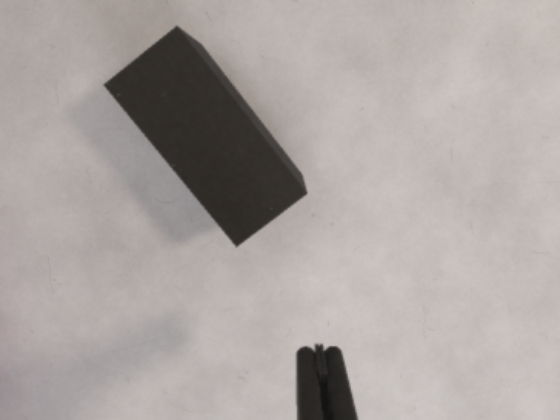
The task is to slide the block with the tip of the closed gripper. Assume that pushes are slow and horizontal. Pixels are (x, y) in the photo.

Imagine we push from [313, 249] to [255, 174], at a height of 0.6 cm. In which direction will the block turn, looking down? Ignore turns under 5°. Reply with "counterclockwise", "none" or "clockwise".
none
